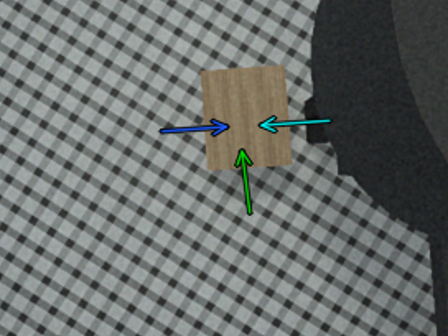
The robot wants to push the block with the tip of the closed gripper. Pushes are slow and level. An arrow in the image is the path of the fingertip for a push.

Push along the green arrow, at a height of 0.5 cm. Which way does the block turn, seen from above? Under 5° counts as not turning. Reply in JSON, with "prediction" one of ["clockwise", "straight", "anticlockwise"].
{"prediction": "straight"}
